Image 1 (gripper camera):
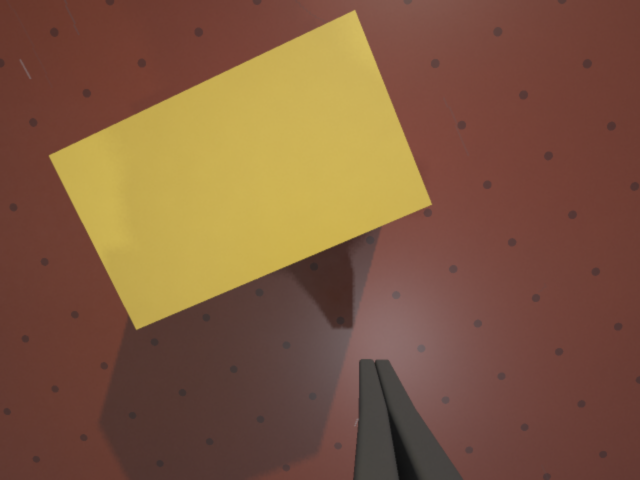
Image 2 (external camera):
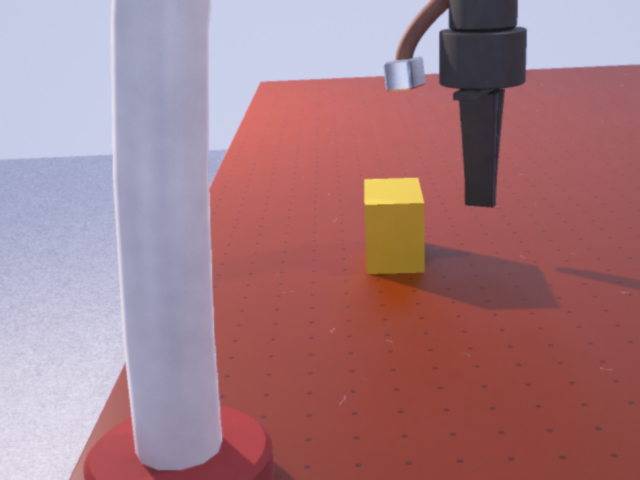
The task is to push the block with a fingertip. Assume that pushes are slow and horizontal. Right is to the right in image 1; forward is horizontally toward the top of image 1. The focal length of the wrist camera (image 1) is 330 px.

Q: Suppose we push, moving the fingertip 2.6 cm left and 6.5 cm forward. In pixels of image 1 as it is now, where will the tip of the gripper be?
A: [285, 176]

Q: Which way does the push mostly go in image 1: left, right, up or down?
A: up

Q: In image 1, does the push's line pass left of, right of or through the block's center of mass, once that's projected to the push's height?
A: Right of it

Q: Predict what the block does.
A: It slides, and turns counterclockwise by about 30° (seen from above).

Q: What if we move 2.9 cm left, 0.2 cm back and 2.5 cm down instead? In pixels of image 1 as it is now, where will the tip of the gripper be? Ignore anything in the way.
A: [287, 363]

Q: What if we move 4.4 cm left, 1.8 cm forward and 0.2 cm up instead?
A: [221, 341]
